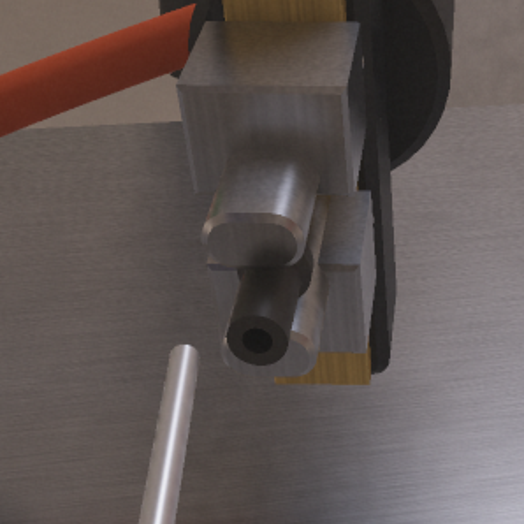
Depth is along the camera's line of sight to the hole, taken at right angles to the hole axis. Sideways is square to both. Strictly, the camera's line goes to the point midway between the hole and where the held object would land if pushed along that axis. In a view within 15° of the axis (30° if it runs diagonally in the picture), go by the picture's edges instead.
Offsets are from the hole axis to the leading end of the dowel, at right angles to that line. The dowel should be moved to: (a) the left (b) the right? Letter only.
b

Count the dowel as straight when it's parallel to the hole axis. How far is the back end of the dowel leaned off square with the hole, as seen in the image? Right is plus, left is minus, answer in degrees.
5°

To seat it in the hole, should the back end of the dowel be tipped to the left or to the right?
left

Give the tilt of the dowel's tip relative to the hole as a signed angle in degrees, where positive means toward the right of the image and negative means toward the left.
-5°

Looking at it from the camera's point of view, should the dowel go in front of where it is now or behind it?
behind

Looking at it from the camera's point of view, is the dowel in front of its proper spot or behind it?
front

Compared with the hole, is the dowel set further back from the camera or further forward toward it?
Further forward
